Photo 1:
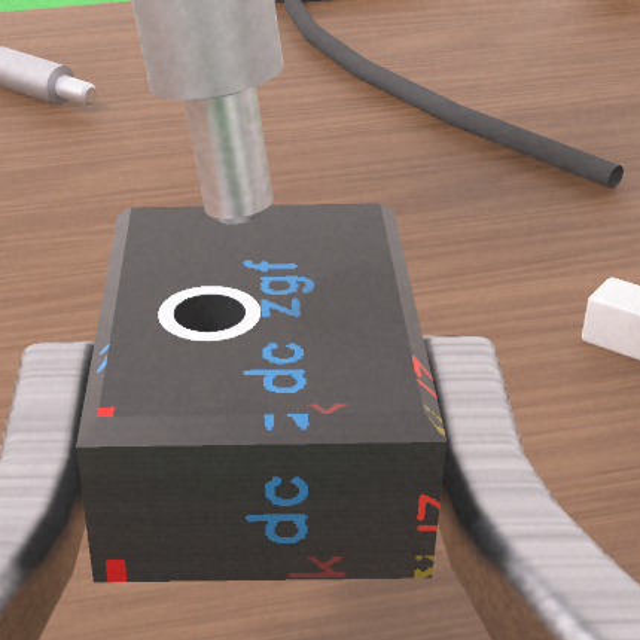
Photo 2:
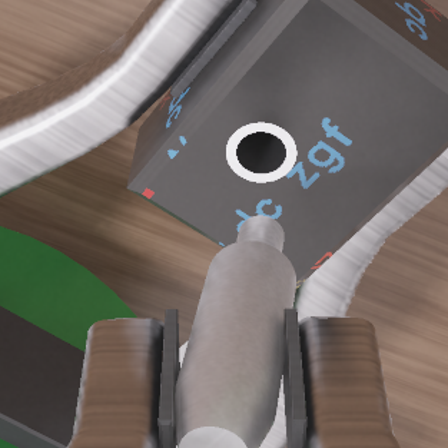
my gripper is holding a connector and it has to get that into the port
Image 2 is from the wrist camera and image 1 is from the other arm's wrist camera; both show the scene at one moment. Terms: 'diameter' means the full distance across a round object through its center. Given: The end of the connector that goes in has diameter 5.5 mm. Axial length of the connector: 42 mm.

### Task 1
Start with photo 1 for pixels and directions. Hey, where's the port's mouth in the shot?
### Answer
(209, 313)
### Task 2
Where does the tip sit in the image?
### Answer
(240, 213)
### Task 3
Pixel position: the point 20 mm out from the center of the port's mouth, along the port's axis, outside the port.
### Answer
(200, 89)
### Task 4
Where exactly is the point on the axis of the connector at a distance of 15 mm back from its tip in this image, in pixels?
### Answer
(206, 21)
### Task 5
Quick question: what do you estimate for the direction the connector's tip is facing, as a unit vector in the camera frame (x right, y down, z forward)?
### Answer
[0.17, 0.84, 0.51]
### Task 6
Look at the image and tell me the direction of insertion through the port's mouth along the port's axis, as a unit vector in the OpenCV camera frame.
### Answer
[0.02, 0.81, 0.59]
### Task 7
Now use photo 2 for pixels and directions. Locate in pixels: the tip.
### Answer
(262, 232)
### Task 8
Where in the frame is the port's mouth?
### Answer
(261, 153)
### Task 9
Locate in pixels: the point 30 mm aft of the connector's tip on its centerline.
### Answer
(230, 379)
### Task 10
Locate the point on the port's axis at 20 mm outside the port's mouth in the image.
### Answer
(253, 254)
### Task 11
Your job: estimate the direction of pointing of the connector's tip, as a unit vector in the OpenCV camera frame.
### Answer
[0.16, -0.58, 0.80]
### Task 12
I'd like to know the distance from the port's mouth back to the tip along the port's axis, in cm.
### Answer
1.09 cm
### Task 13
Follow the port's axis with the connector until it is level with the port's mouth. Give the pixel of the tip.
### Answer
(265, 179)
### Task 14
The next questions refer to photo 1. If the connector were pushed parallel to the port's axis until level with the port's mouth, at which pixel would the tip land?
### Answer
(243, 330)
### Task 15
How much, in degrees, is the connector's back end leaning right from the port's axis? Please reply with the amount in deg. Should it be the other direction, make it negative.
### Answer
-8
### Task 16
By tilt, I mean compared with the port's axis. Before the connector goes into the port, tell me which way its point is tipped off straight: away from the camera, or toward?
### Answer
Toward
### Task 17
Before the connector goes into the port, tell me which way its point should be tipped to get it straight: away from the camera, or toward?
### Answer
Away
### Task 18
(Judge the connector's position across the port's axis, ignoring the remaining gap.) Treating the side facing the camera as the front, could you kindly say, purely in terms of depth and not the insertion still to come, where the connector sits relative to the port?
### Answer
In front of it
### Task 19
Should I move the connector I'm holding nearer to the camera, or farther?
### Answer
I should move it farther.
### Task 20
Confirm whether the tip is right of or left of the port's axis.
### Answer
Right
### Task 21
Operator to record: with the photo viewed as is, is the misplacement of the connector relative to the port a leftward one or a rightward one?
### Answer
Rightward
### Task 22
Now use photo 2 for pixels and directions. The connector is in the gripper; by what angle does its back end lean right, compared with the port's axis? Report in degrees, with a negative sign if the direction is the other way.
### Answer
-4
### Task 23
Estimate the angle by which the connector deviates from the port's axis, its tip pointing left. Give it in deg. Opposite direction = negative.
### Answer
-4
